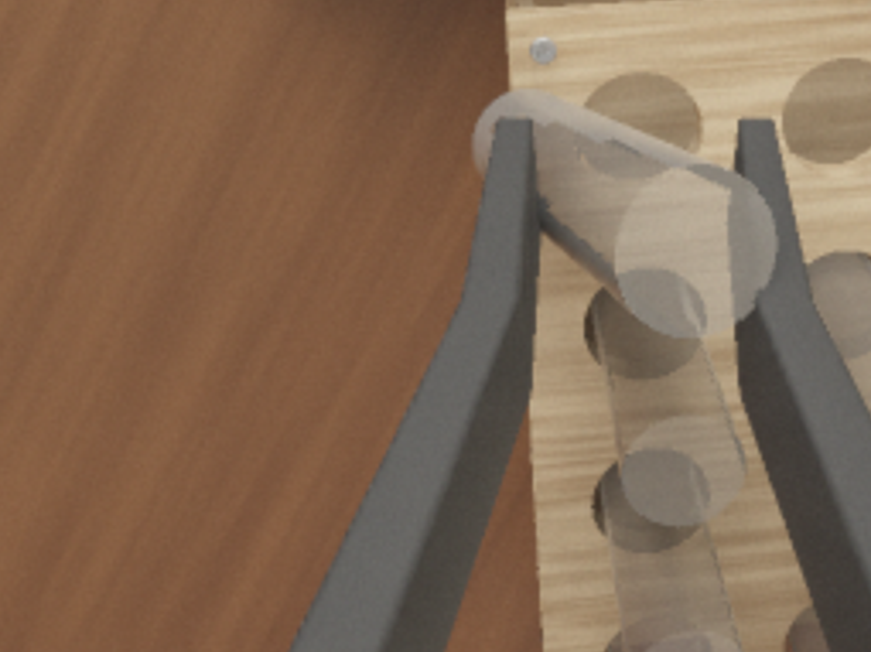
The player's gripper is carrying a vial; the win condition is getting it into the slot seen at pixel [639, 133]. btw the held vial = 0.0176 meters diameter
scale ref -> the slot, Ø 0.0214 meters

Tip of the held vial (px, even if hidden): (525, 142)
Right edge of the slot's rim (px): (701, 118)
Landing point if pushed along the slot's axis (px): (524, 133)
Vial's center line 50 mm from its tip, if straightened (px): (539, 294)

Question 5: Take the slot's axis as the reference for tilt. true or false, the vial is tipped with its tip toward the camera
false

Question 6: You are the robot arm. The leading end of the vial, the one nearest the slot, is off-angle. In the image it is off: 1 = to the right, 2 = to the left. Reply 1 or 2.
2

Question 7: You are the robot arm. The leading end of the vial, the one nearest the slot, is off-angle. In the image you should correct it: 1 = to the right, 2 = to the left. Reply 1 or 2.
1

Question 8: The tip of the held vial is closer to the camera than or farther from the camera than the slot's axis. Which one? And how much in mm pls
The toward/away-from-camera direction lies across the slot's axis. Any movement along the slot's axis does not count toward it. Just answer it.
Closer, 4.8 mm
